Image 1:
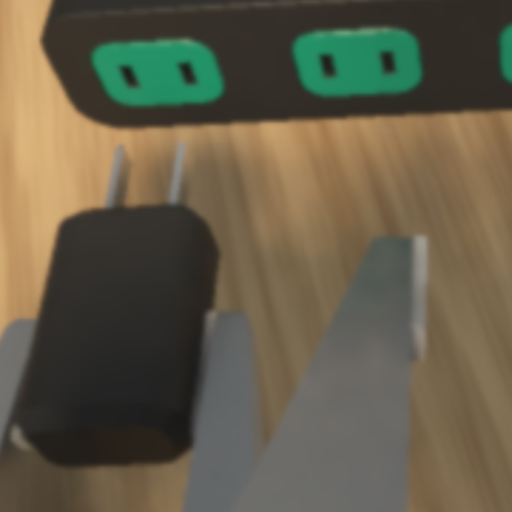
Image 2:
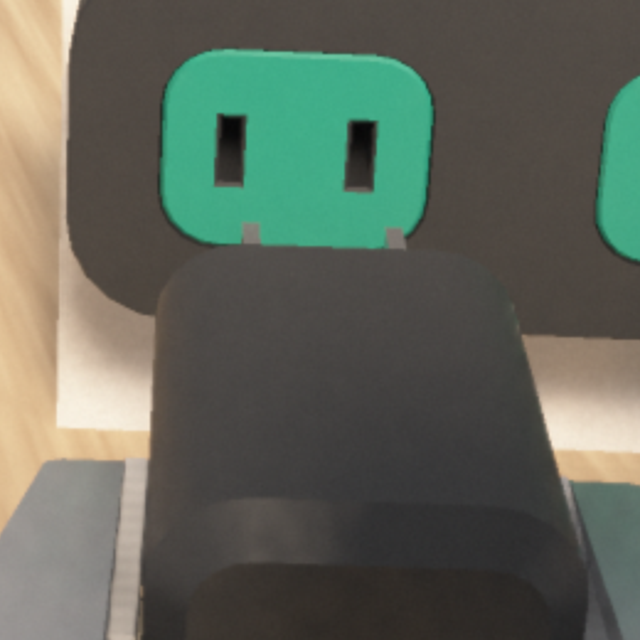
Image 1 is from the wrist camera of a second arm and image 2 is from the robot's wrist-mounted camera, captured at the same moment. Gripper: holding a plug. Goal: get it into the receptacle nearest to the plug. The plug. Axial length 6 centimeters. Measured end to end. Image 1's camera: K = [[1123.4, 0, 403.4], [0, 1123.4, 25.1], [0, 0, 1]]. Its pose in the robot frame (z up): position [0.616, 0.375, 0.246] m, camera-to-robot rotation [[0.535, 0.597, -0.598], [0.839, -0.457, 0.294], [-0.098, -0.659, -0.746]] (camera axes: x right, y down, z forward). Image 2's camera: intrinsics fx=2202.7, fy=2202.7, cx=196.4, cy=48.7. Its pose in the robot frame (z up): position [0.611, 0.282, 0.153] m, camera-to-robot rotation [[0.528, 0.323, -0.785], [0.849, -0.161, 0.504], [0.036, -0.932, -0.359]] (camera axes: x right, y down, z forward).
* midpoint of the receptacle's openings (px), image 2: (295, 153)
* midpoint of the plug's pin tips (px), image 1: (155, 151)
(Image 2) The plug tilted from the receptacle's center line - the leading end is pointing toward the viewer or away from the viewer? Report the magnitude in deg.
0°
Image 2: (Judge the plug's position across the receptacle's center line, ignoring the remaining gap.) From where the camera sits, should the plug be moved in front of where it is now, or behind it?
in front
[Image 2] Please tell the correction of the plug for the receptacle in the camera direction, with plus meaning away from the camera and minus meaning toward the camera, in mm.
-1.7 mm
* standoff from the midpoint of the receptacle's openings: 18.8 mm
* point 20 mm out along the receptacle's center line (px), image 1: (142, 152)
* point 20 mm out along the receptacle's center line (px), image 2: (299, 244)
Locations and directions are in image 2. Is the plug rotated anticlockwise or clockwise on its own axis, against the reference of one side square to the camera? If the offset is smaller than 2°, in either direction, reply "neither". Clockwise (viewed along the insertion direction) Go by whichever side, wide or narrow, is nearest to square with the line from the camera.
clockwise
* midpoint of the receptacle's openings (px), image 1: (158, 75)
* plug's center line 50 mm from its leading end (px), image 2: (354, 582)
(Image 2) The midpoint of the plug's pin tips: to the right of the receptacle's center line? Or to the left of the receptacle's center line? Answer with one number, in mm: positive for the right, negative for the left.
1.8
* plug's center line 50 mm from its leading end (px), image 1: (114, 389)
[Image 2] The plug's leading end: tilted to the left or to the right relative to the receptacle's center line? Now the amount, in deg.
left, 1°
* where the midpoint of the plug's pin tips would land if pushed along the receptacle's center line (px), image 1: (169, 79)
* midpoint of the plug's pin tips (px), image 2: (320, 254)
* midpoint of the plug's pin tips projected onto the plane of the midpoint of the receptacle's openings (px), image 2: (314, 168)
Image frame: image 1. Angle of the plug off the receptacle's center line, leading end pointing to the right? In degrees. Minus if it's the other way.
-1
